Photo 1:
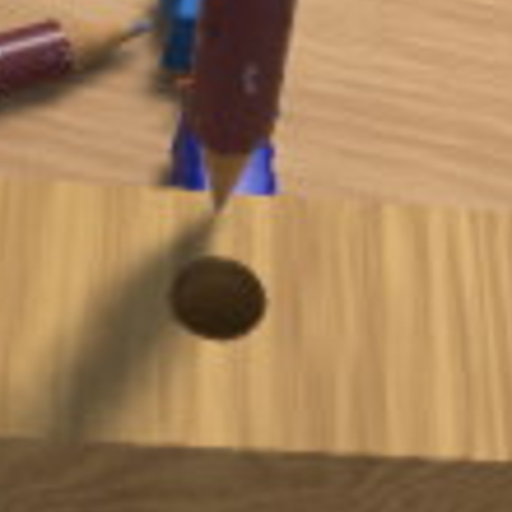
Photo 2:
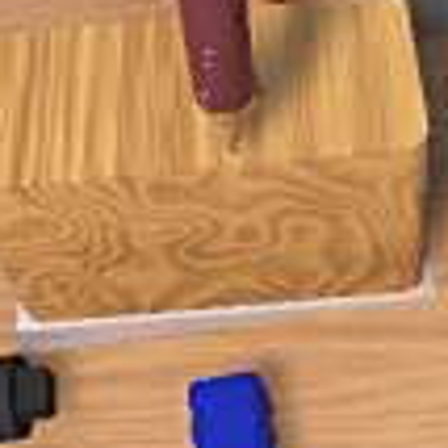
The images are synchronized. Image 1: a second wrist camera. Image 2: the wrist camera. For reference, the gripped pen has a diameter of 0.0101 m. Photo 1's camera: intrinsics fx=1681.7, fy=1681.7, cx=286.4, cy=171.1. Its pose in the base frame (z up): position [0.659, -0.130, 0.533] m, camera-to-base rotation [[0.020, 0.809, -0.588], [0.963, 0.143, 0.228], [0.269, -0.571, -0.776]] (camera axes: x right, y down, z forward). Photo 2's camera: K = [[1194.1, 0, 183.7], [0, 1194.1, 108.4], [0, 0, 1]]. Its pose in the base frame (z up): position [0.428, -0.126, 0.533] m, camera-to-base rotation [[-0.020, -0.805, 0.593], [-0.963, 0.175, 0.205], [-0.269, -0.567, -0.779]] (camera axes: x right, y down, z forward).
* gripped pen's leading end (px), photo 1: x=218, y=207
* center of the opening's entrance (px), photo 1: x=217, y=298
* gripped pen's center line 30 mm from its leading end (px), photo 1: x=240, y=52
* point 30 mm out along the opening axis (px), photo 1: x=250, y=145
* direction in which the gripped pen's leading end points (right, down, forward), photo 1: [-0.11, 0.57, 0.81]
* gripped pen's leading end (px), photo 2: x=233, y=152
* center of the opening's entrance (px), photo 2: x=230, y=93
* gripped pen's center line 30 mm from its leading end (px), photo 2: x=217, y=38
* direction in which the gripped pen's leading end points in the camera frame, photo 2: [0.11, 0.60, 0.79]
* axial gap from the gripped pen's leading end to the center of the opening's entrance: 0.2 mm
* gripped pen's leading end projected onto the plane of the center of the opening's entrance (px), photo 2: x=233, y=153
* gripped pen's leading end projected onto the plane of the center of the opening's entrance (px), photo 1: x=218, y=208
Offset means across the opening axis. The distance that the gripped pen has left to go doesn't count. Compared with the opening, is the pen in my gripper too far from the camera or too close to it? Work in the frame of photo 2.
It's too close to the camera.
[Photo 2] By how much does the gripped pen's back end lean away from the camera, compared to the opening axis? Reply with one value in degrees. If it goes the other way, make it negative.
1
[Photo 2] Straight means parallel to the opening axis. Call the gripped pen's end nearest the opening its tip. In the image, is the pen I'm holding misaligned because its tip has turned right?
No
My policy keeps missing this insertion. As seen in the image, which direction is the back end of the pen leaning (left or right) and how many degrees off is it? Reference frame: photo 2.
Right, 2 degrees
